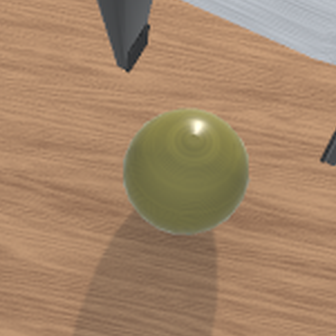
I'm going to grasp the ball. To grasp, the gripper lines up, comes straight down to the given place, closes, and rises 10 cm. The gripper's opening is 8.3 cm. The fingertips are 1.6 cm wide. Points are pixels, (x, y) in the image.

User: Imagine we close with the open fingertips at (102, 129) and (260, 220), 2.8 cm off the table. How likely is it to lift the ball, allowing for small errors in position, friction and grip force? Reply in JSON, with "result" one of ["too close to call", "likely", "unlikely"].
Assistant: {"result": "likely"}
